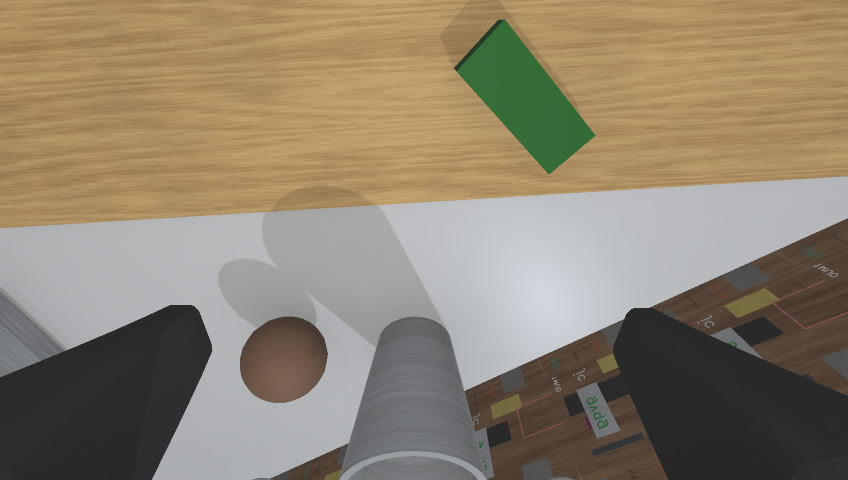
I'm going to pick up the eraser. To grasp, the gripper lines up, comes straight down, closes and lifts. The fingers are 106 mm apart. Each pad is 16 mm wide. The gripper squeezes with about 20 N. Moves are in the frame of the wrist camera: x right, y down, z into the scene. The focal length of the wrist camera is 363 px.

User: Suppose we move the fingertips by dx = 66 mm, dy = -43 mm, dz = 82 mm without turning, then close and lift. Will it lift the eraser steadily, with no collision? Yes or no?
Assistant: No

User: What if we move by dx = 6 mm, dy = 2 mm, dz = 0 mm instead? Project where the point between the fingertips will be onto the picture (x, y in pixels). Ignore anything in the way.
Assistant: [439, 336]

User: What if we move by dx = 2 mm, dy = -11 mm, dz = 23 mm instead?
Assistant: [423, 276]
